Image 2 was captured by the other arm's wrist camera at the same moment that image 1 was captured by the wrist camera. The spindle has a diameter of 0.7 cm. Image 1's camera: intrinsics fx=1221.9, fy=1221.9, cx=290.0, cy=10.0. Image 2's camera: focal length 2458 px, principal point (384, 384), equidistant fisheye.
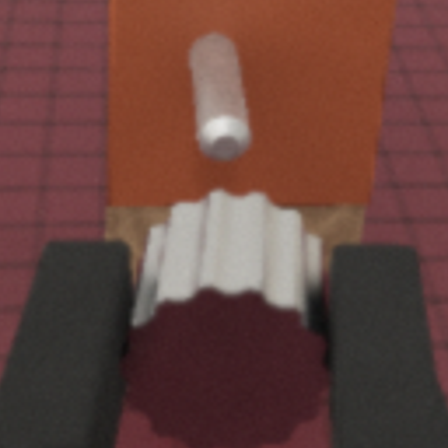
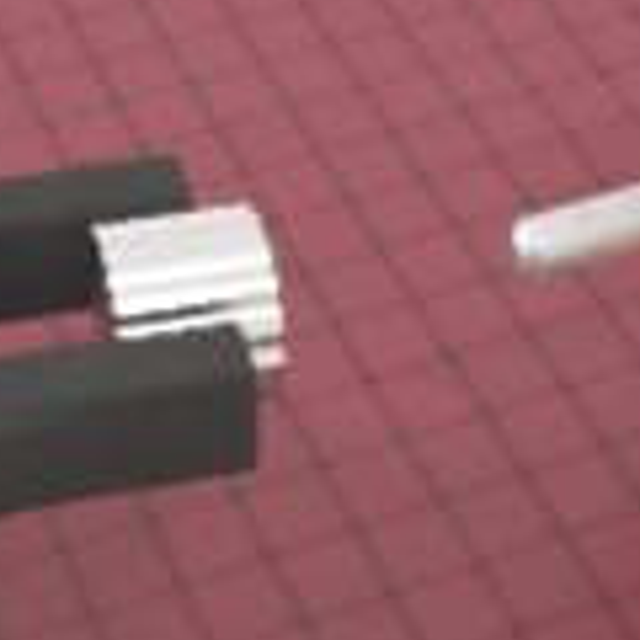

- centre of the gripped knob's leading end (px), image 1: (233, 272)
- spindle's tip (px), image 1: (225, 146)
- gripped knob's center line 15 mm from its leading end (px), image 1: (226, 361)
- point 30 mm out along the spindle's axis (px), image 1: (245, 294)
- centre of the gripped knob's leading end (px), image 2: (261, 301)
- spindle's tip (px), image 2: (515, 254)
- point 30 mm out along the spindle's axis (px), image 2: (262, 330)
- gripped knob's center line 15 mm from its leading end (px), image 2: (124, 322)
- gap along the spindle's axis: 29.5 mm
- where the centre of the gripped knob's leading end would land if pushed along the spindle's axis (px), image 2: (510, 227)
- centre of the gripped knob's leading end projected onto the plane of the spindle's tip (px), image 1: (215, 128)
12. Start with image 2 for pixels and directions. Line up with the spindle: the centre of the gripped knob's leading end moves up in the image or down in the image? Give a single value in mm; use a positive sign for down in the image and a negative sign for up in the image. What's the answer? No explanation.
+3.0
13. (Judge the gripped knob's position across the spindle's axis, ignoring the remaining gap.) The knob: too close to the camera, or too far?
Too close
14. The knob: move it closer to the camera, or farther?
Farther
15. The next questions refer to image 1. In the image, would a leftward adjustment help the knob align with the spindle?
No
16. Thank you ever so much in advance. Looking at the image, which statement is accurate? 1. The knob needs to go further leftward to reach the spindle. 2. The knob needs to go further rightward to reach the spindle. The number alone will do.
2
